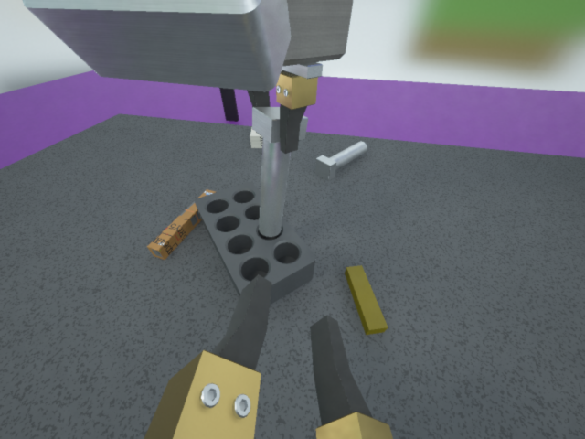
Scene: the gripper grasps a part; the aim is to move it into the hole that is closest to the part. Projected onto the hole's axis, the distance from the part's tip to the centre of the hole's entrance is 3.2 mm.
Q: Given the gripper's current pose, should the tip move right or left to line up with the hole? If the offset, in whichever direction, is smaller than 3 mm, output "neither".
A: neither
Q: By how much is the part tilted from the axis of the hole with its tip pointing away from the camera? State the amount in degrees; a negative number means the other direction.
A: -4
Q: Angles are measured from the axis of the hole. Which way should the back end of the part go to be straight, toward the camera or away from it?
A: Toward the camera, by 4°.
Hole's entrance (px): [269, 229]
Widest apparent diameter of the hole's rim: 24 px
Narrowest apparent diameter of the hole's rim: 17 px
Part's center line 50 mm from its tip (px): [273, 191]
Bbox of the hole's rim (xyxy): [257, 221, 281, 238]
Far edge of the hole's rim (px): [269, 221]
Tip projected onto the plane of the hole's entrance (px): [270, 231]
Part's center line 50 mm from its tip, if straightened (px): [266, 193]
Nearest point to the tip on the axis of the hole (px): [269, 227]
